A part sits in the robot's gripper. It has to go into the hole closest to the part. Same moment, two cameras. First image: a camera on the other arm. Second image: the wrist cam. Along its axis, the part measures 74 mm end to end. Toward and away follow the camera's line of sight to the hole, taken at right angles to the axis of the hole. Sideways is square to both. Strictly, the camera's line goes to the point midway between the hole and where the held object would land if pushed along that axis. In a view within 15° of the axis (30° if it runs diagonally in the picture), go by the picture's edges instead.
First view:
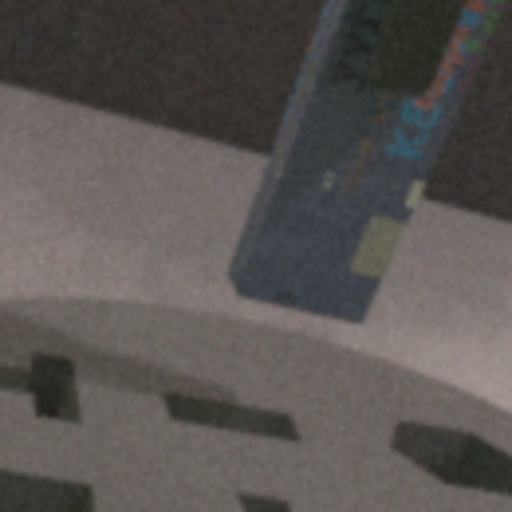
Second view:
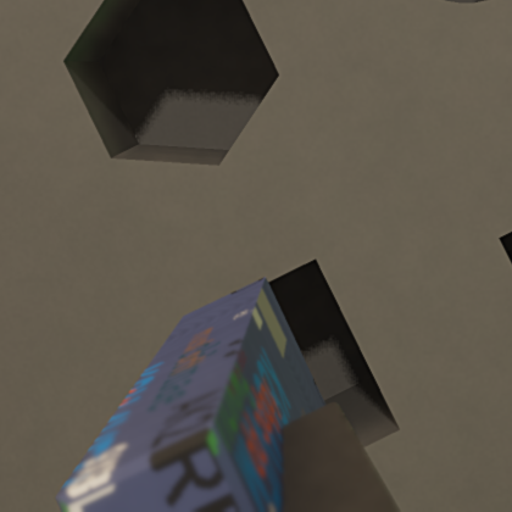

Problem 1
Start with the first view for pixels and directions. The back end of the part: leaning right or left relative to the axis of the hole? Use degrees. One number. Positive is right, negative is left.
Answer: 3
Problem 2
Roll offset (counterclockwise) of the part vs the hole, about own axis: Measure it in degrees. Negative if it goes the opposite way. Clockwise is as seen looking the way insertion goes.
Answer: -1
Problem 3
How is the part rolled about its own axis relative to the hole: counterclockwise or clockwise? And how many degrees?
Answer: Clockwise, 1°
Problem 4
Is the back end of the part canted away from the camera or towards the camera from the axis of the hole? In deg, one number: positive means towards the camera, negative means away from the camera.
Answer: -1
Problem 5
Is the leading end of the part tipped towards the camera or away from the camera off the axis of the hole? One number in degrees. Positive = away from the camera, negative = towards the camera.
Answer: -1
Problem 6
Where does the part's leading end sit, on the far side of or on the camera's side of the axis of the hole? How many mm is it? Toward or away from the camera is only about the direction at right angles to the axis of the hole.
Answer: Far side, 6.2 mm
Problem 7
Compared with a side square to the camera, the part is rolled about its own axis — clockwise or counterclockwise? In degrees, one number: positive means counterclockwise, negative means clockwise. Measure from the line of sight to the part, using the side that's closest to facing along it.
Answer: 19
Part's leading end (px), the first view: (291, 301)
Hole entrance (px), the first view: (230, 416)
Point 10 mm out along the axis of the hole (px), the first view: (245, 374)
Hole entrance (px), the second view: (316, 364)
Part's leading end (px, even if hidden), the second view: (268, 389)
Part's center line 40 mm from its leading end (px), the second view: (249, 486)
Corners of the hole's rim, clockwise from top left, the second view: (233, 299), (315, 258), (400, 429), (317, 470)
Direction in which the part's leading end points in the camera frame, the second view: [0.04, 0.06, 1.00]
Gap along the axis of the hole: 25.7 mm
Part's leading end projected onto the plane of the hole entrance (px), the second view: (271, 343)
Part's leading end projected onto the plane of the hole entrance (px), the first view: (253, 411)
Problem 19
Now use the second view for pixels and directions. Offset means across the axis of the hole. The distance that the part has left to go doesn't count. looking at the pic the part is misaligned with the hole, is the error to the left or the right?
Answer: to the left
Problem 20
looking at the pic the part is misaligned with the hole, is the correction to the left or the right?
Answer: to the right
